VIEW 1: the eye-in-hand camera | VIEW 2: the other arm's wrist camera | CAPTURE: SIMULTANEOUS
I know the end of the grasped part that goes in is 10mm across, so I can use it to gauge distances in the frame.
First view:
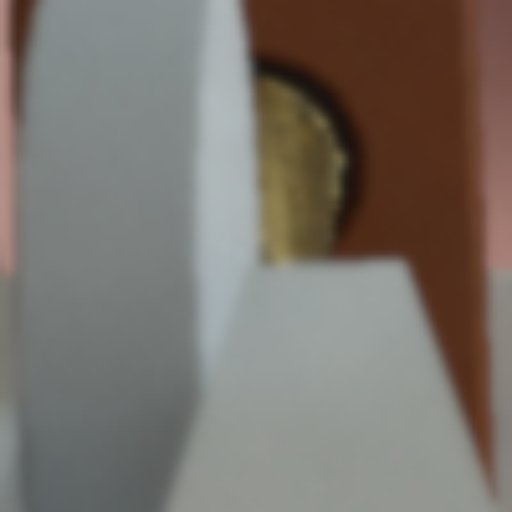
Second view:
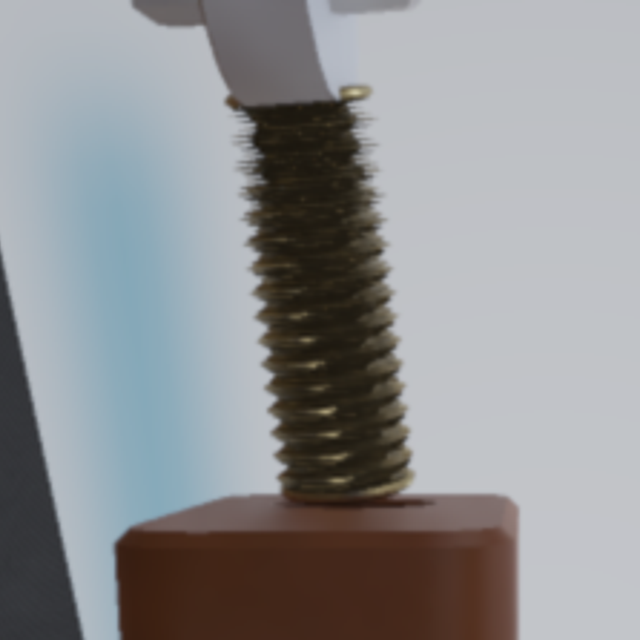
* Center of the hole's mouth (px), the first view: (250,170)
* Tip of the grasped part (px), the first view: (241,169)
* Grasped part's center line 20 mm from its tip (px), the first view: (203,283)
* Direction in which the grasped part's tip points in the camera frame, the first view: [-0.03, -0.22, 0.97]
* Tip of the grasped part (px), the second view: (348,488)
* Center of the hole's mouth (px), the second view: (354,503)
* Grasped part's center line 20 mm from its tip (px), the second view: (311,194)
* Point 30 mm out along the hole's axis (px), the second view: (342,56)
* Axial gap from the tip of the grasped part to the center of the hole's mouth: 1.1 mm
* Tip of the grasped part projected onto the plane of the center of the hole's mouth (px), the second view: (348,503)
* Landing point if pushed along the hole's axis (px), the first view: (241,168)

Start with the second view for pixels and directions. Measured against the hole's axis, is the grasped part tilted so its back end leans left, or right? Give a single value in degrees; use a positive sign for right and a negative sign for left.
-5

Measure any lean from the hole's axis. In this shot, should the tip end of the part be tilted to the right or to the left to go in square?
It should be tilted to the left.

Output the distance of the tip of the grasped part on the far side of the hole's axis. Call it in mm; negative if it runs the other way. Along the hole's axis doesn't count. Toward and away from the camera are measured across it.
0.1

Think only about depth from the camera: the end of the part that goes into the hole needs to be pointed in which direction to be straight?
Toward the camera
